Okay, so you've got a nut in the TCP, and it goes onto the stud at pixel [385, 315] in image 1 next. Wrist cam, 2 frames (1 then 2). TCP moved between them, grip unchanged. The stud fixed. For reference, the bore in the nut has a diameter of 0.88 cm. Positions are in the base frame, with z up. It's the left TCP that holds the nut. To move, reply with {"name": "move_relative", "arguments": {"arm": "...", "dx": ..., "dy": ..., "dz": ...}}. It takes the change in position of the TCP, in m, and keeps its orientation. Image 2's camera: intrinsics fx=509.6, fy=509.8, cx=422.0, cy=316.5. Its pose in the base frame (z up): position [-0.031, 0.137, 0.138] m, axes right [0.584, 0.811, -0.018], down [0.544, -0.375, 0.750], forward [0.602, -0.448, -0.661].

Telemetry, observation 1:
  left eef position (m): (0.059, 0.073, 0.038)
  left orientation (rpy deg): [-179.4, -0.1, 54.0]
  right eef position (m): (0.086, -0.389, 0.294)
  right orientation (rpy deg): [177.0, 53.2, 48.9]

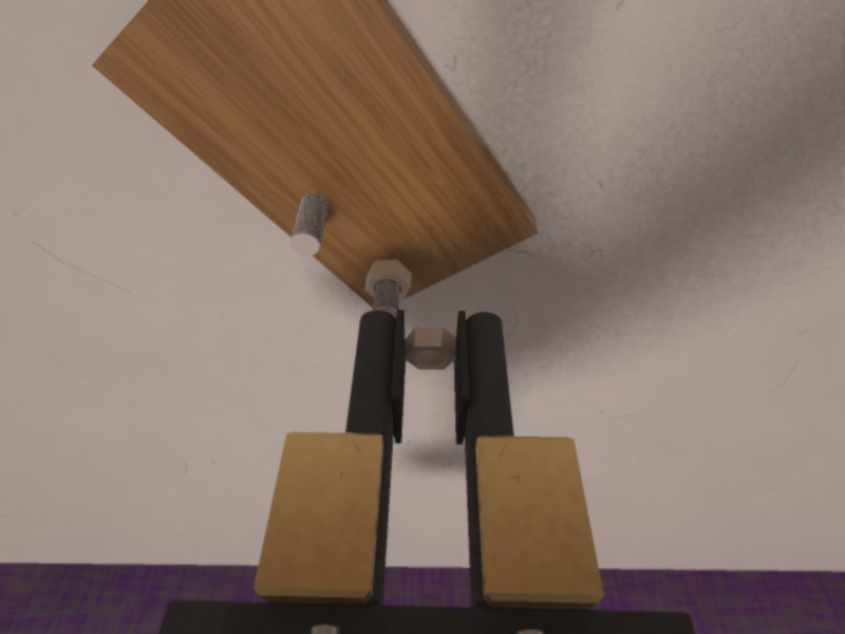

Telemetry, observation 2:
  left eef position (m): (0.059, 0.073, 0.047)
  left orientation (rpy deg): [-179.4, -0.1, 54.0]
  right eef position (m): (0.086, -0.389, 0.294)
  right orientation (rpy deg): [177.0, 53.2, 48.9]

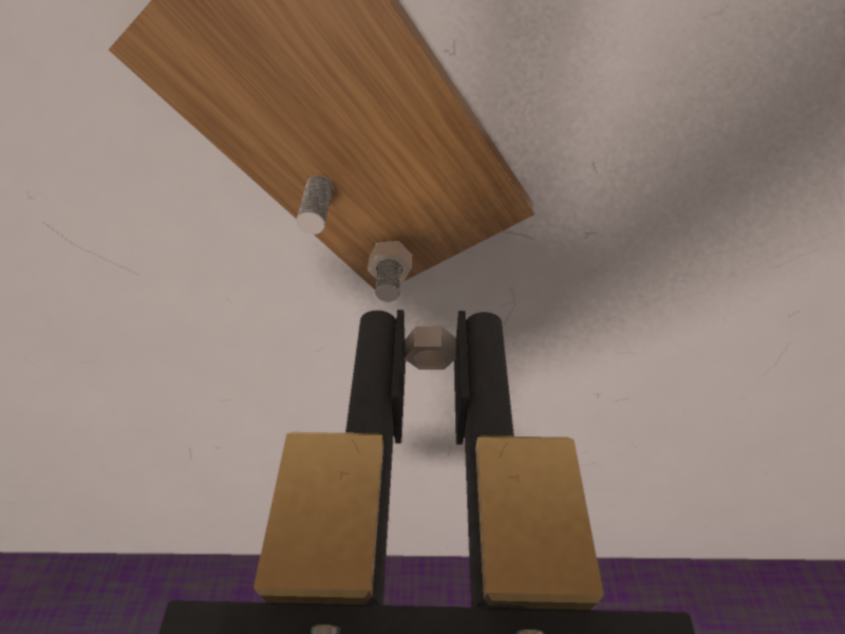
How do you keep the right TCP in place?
{"name": "move_relative", "arguments": {"arm": "right", "dx": 0.000, "dy": 0.000, "dz": 0.000}}

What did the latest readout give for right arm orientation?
[177.0, 53.2, 48.9]
